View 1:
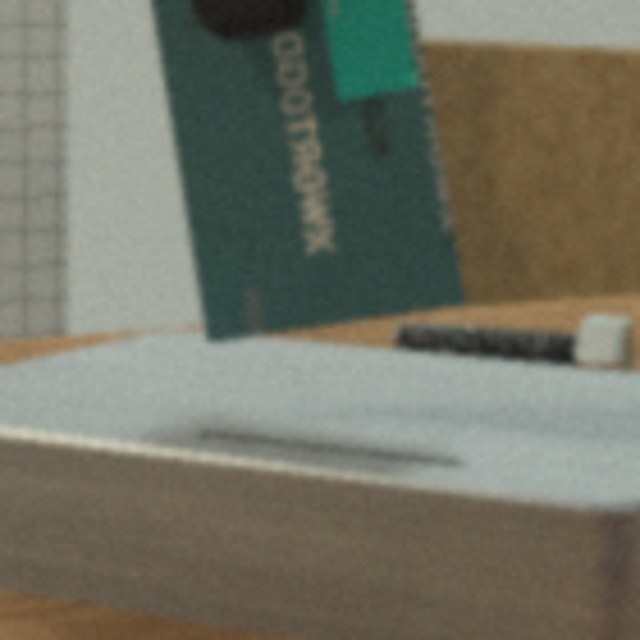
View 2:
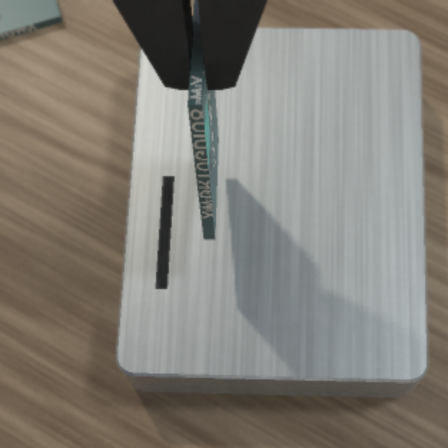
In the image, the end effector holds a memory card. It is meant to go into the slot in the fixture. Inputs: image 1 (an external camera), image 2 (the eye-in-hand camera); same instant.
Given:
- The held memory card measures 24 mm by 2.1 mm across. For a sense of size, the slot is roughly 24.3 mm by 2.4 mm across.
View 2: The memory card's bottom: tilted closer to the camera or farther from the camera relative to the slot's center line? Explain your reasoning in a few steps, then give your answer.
If it were straight, the memory card would be seen about 29° from end-on
It's seen about 40° from end-on
Its top leans 40 - 29 = 11° farther from the camera, so its bottom points closer to the camera
Answer: Closer
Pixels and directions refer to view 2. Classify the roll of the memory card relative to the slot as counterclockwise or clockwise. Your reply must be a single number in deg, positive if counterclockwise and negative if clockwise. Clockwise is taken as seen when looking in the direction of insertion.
2
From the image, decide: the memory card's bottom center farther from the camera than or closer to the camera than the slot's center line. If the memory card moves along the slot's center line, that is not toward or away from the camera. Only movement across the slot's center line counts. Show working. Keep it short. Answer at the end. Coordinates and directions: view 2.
View 2: bottom at x=211, y=188, slot at x=165, y=231
View 1: bottom at x=333, y=325, slot at x=328, y=448
Let g be the gap along the axis, d the offset away from view 2's camera, and s the offset to the right in view 2
s ≈ 10.7 mm
In view 2 it looks 4.9 mm out along the axis: 0.45 g + 0.89 d - 0.07 s = 4.9
In view 1 it looks 10.5 mm out along the axis: 0.98 g + 0.04 d + 0.18 s = 10.5
Solving: g = 8.7 mm, d = 2.0 mm
Answer: Farther
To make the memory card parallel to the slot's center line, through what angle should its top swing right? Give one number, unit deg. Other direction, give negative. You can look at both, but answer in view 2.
-4
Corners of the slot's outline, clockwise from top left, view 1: x=193, y=434, x=208, y=430, x=471, y=462, x=457, y=467
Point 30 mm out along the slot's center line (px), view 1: x=332, y=79
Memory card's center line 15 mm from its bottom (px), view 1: x=304, y=152
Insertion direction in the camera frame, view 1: [0.00, 1.00, 0.09]
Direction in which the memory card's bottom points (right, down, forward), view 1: [0.16, 0.99, -0.03]
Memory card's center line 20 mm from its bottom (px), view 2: x=203, y=106
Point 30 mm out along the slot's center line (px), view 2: x=137, y=149
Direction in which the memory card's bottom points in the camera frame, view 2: [0.00, 0.43, 0.90]
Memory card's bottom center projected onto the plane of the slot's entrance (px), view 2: x=215, y=209
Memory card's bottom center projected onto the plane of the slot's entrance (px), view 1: x=332, y=424
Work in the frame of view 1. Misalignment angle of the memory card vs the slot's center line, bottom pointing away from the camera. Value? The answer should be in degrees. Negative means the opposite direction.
-6
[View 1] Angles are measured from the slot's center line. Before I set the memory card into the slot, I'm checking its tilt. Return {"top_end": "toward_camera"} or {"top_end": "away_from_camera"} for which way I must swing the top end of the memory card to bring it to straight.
{"top_end": "toward_camera"}
